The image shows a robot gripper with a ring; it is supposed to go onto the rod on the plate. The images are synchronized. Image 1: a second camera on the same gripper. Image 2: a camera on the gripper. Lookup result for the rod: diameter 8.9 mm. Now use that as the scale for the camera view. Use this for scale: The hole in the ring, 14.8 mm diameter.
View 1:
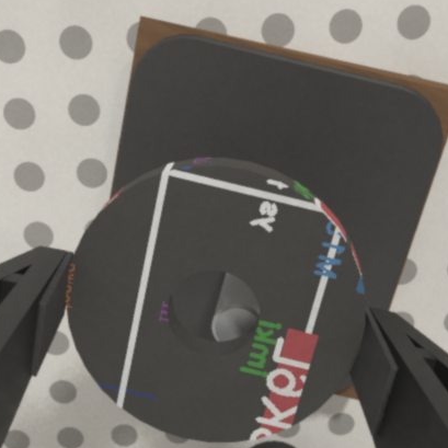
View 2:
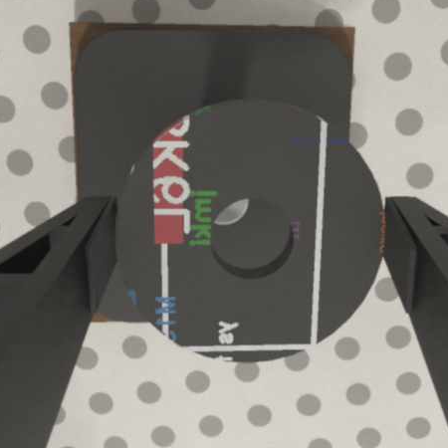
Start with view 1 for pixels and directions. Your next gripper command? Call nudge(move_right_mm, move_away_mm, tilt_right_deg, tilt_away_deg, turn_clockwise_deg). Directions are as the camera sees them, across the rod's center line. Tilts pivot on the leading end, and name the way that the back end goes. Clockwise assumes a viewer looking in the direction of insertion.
nudge(4.5, 5.0, -1, 1, 0)
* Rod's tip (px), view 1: (237, 329)
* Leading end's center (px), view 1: (216, 300)
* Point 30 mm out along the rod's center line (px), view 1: (217, 423)
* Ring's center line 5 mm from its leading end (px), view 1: (213, 312)
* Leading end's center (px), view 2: (249, 230)
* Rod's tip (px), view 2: (224, 201)
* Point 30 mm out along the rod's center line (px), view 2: (238, 250)
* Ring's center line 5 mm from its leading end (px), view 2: (252, 238)
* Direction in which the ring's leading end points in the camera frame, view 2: [-0.09, -0.29, 0.95]
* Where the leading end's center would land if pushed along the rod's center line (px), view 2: (248, 227)
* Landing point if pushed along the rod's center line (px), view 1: (217, 296)
